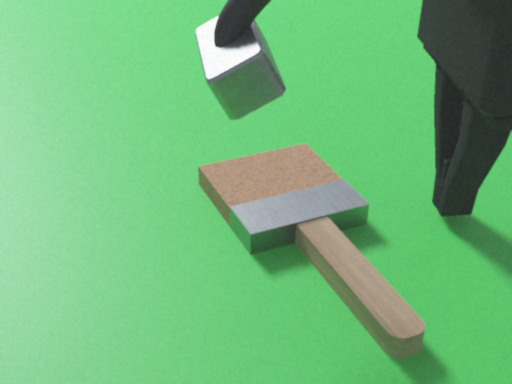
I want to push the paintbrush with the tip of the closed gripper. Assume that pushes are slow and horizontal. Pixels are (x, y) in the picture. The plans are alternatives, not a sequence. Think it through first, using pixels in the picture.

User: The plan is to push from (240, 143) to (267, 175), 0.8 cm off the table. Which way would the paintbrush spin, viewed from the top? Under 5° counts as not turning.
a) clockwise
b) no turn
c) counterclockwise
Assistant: Center of mass: (301, 218)
Looking along the push, its line passes 0.1 cm right of the center of mass.
That leaves almost no lever to turn it.
Answer: b

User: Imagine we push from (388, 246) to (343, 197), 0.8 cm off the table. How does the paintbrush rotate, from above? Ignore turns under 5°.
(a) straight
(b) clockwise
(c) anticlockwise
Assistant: Center of mass: (301, 218)
Looking along the push, its line passes 2.9 cm right of the center of mass.
Pushing on the right turns it counterclockwise.
Answer: c

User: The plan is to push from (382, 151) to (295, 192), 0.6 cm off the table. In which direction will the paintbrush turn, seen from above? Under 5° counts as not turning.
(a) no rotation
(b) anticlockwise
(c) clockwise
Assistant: Center of mass: (301, 218)
Looking along the push, its line passes 2.0 cm right of the center of mass.
Pushing on the right turns it counterclockwise.
Answer: b

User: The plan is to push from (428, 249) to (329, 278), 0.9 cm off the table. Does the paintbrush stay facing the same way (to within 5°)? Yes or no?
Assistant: Center of mass: (301, 218)
Looking along the push, its line passes 5.1 cm left of the center of mass.
Pushing on the left turns it clockwise.
Answer: No

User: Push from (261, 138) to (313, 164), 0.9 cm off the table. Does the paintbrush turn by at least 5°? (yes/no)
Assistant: Center of mass: (301, 218)
Looking along the push, its line passes 4.2 cm left of the center of mass.
Pushing on the left turns it clockwise.
Answer: yes

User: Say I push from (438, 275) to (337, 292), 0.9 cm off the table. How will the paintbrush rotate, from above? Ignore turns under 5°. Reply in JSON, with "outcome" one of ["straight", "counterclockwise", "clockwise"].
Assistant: Center of mass: (301, 218)
Looking along the push, its line passes 6.2 cm left of the center of mass.
Pushing on the left turns it clockwise.
Answer: {"outcome": "clockwise"}

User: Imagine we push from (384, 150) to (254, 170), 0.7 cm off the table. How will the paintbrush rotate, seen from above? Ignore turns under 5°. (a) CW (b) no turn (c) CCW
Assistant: Center of mass: (301, 218)
Looking along the push, its line passes 5.1 cm right of the center of mass.
Pushing on the right turns it counterclockwise.
Answer: c

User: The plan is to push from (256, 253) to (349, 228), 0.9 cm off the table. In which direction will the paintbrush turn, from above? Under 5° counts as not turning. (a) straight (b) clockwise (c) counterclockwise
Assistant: Center of mass: (301, 218)
Looking along the push, its line passes 2.0 cm right of the center of mass.
Pushing on the right turns it counterclockwise.
Answer: c
